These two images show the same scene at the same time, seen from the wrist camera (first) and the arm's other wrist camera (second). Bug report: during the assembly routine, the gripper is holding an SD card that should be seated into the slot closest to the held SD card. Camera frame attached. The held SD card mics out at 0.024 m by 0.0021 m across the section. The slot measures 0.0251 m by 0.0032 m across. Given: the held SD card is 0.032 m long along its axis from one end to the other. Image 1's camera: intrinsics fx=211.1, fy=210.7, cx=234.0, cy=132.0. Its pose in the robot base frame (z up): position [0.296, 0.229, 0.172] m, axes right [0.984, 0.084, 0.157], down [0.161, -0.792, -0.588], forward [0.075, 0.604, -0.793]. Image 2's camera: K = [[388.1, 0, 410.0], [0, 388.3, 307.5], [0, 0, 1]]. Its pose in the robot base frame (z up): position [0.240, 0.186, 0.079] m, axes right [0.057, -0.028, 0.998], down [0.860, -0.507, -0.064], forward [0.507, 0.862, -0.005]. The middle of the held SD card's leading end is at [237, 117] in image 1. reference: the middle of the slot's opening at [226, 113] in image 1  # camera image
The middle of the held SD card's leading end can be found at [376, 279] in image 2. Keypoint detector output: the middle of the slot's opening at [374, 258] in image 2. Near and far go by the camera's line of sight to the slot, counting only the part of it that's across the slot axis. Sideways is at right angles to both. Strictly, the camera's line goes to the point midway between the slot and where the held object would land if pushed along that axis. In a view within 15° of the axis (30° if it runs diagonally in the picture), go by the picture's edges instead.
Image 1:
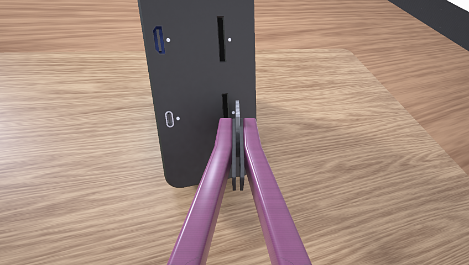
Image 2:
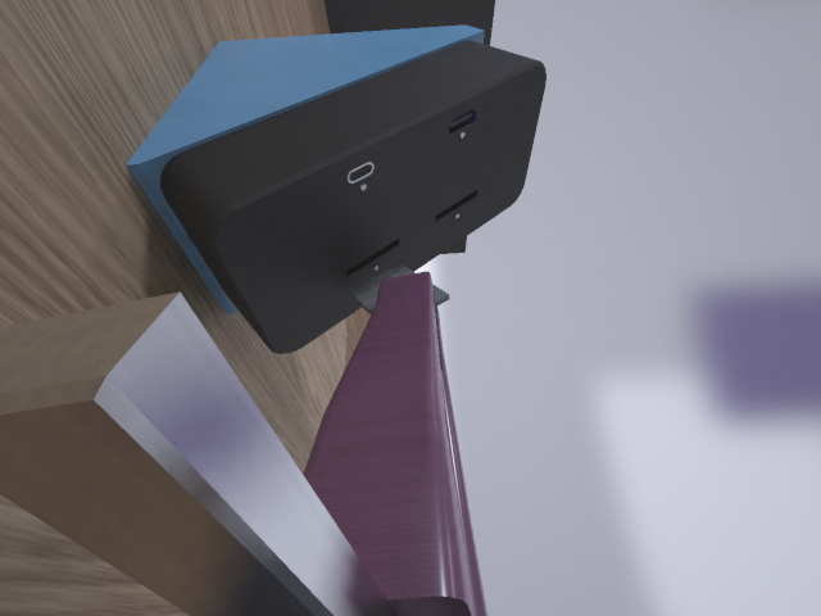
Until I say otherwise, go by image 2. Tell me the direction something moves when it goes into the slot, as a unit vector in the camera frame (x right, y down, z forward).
[-0.67, -0.56, 0.49]
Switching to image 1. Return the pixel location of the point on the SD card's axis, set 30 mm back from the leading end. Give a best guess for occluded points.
[237, 136]
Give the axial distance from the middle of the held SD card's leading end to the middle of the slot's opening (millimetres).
4 mm
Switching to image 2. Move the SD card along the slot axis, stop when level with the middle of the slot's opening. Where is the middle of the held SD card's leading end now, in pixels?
[370, 274]
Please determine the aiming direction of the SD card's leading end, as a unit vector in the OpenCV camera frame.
[-0.52, -0.41, 0.75]
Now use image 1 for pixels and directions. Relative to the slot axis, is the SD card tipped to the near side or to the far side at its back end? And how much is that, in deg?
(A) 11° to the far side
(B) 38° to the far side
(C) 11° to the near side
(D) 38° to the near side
C
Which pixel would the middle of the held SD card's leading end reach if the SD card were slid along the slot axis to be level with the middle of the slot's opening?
[235, 116]
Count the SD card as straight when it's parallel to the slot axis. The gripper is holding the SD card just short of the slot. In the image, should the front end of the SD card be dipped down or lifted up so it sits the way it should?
down
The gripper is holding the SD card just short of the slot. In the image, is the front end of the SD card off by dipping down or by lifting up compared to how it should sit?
up
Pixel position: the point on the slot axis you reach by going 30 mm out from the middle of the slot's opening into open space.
[240, 122]
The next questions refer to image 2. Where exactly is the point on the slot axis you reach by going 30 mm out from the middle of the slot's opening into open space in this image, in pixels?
[428, 301]
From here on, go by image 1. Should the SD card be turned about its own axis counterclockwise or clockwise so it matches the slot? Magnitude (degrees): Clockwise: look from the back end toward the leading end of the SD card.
Counterclockwise, 2°
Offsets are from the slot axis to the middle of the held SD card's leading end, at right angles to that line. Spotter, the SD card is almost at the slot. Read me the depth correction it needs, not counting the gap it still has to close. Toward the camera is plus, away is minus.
+7 mm
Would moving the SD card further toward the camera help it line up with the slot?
Yes
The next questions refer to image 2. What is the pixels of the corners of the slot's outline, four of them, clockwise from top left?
[347, 271], [399, 239], [399, 245], [348, 277]
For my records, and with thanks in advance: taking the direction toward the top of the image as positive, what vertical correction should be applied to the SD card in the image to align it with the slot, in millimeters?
+6 mm
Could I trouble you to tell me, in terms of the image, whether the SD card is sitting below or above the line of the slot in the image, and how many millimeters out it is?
Below, 6 mm
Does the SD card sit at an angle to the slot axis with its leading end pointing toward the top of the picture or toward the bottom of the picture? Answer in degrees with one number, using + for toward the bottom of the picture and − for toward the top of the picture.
2
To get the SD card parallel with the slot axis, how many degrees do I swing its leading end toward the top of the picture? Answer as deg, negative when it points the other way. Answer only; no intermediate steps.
2
